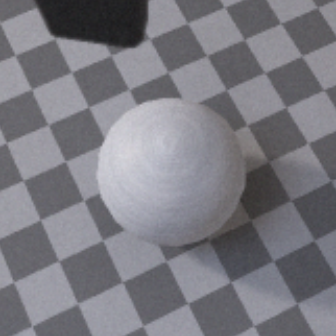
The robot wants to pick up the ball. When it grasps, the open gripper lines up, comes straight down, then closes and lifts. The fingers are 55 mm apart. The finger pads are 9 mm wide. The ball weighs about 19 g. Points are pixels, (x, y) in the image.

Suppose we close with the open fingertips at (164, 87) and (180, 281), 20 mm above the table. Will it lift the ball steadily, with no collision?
Yes.
